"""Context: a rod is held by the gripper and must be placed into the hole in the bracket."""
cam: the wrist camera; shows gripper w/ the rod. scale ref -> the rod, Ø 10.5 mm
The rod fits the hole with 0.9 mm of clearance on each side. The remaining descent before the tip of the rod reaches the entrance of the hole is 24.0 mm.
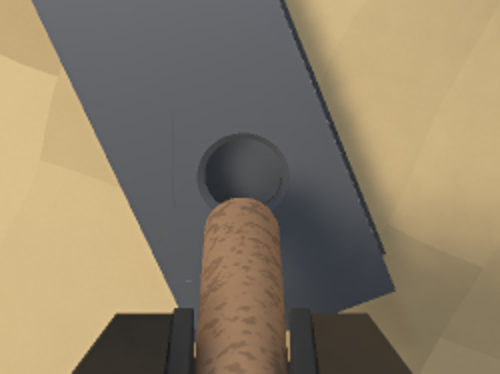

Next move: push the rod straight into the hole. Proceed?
Yes. It's lined up and straight, so push it straight in.
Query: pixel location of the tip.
x=241, y=232
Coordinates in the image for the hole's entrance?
x=243, y=177
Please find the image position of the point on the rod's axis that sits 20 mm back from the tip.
x=241, y=291
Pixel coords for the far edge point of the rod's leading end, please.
x=242, y=267
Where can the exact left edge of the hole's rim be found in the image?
x=204, y=177
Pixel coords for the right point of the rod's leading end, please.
x=279, y=232
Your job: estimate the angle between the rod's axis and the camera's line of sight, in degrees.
22
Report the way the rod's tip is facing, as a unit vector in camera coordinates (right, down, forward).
[0.00, -0.39, 0.92]
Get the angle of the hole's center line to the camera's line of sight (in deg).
19
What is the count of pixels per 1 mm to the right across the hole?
6.3
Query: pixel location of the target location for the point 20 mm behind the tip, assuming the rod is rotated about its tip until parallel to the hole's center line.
x=242, y=291
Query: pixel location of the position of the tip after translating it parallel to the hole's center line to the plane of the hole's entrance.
x=241, y=176
